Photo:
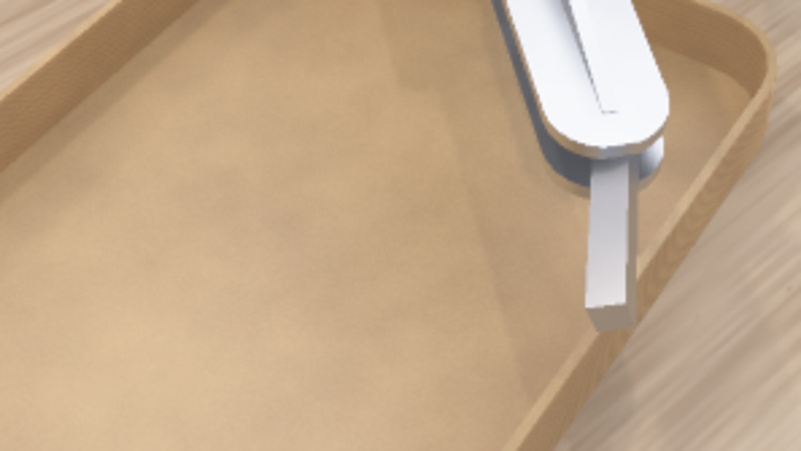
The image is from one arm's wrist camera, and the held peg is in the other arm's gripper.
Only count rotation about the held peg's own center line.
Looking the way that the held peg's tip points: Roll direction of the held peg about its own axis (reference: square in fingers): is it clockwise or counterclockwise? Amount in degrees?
clockwise, 19°

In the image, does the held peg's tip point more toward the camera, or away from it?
toward

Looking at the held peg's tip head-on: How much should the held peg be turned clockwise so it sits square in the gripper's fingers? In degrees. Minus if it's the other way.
19
